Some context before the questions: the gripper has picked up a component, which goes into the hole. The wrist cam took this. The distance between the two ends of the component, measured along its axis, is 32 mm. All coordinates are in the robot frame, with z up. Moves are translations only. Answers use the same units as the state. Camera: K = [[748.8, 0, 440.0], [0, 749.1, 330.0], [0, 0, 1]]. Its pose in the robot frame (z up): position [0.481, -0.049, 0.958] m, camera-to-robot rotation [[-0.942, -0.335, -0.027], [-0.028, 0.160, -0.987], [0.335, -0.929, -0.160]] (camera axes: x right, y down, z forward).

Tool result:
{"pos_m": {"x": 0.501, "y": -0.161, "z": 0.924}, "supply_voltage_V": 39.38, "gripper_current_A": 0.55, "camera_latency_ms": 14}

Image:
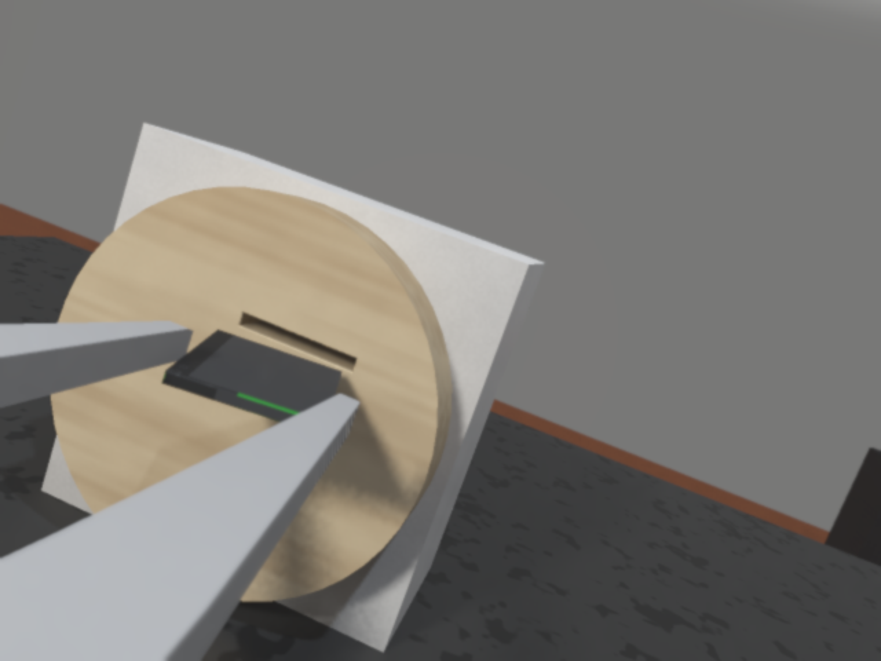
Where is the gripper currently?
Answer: {"x": 0.501, "y": -0.161, "z": 0.924}
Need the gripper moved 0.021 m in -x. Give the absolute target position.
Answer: {"x": 0.480, "y": -0.161, "z": 0.924}
